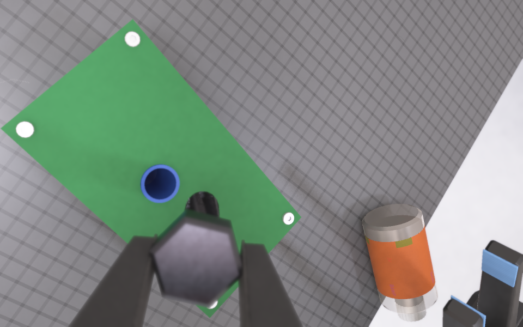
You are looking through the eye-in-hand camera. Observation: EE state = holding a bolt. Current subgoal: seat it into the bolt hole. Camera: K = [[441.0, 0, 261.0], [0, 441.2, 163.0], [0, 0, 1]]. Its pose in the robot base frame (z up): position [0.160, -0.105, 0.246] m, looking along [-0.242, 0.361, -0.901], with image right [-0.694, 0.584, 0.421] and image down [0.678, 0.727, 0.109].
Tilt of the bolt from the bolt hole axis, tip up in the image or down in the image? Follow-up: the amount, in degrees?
Down, 1°

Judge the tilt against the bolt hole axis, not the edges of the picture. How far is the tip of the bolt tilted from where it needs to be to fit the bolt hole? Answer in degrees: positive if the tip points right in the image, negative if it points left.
+18°

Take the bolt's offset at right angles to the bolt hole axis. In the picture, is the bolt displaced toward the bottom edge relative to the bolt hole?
Yes

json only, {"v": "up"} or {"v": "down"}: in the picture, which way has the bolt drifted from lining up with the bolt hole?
{"v": "down"}

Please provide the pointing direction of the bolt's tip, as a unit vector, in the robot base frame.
[-0.23, 0.22, -0.95]

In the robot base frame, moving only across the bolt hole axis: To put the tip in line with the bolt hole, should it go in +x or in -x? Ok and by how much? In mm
+x, 3.9 mm

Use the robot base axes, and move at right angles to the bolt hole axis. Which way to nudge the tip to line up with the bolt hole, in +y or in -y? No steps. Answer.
-y

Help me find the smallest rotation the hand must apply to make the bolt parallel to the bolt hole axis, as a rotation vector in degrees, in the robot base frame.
[-13, -13, 0]

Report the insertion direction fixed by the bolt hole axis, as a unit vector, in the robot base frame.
[0.00, 0.00, -1.00]
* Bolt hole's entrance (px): [160, 183]
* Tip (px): [202, 206]
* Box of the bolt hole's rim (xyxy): [144, 168, 176, 199]
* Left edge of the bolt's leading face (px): [186, 207]
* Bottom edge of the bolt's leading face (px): [202, 222]
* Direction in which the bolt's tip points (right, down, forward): [-0.11, -0.10, 0.99]
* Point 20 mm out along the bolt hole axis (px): [172, 192]
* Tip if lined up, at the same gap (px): [176, 195]
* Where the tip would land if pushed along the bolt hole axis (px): [183, 194]
